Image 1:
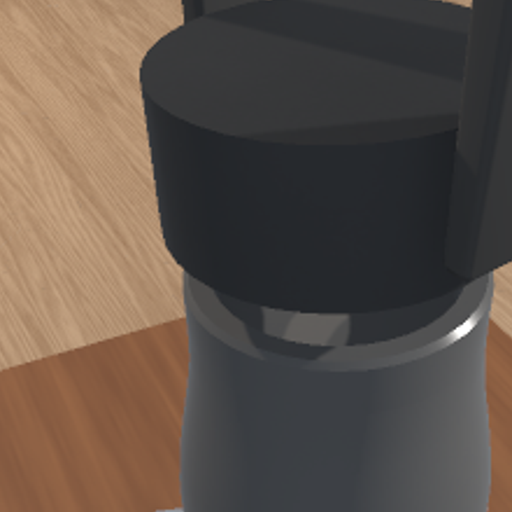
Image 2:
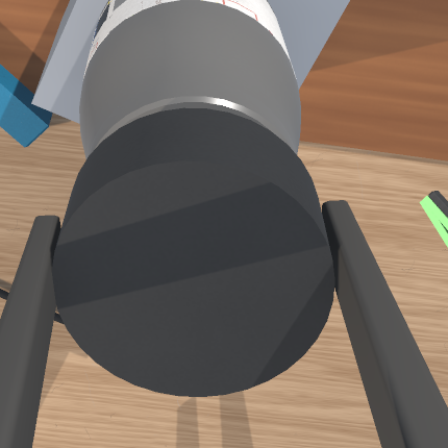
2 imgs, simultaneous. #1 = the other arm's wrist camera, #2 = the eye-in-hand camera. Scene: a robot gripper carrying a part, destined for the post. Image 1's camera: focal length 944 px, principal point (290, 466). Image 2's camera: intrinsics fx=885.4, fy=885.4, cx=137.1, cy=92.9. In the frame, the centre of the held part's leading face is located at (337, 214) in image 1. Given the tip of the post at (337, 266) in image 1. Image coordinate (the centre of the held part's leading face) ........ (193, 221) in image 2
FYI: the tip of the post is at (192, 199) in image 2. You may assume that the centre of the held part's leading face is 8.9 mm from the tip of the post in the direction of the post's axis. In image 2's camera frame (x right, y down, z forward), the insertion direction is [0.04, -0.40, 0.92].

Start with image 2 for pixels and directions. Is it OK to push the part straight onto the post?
Yes. It's lined up and straight, so push it straight on.
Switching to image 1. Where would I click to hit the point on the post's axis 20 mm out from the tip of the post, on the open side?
(339, 141)
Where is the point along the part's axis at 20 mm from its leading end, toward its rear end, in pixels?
(337, 75)
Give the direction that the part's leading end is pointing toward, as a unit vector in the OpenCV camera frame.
[0.04, 0.72, 0.69]
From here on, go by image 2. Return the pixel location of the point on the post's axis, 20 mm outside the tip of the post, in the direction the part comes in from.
(194, 252)
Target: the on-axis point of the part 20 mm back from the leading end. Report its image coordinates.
(191, 278)
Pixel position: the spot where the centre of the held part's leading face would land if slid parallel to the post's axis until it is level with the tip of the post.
(192, 199)
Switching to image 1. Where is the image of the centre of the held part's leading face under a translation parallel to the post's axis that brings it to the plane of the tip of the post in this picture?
(337, 266)
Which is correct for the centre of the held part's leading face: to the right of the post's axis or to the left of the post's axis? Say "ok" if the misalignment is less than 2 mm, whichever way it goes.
ok
